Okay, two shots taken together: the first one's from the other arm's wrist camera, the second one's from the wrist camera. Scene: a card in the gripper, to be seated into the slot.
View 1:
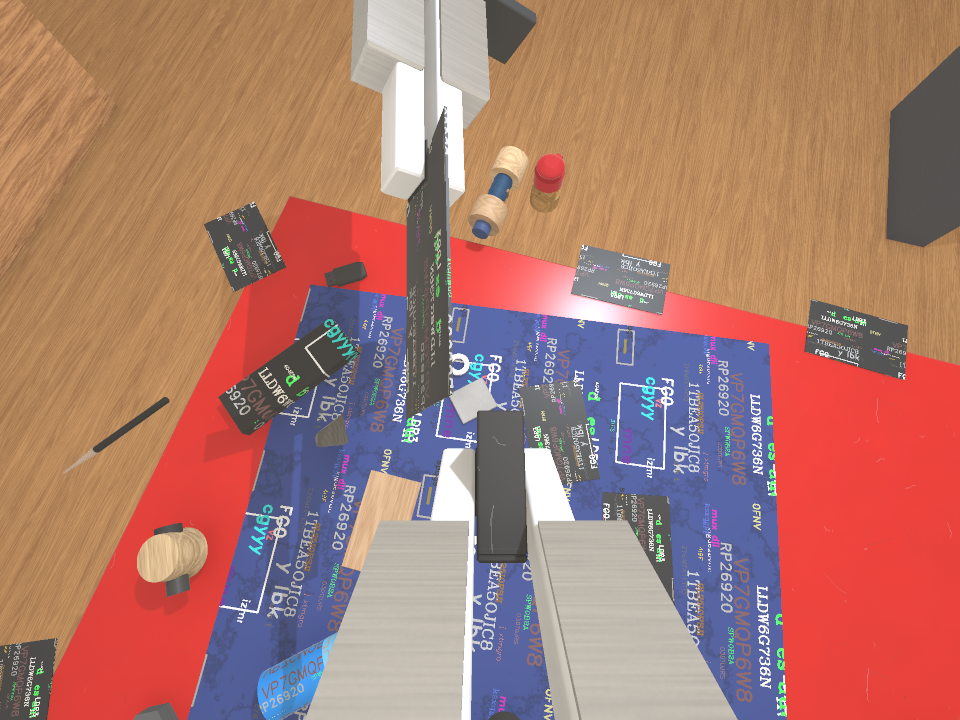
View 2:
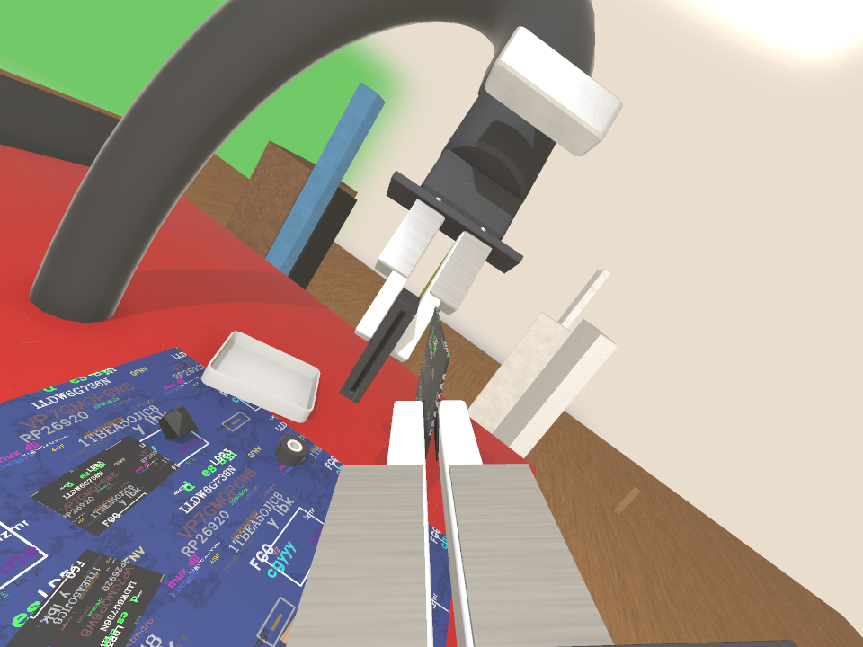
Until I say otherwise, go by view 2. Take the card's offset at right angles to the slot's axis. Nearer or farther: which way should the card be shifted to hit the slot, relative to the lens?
Farther
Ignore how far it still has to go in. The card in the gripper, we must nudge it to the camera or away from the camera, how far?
Away from the camera, 8.8 mm.
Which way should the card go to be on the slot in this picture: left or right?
left
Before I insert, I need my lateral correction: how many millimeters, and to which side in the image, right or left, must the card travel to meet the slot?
25.7 mm, left
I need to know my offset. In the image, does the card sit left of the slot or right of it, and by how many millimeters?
Right of it, 25.7 mm
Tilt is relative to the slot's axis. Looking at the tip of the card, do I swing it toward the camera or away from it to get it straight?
Toward
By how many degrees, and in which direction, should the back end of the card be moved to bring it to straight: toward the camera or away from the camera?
2°, away from the camera
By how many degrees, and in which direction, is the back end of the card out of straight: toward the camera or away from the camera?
2°, toward the camera
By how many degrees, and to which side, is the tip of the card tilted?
3° to the left
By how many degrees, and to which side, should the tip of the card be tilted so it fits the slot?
3° to the right
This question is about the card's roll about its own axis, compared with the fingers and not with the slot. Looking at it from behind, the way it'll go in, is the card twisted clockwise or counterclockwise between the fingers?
clockwise
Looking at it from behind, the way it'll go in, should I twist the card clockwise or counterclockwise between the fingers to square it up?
counterclockwise
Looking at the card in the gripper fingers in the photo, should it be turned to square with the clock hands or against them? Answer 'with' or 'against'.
against
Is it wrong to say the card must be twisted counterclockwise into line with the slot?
Yes
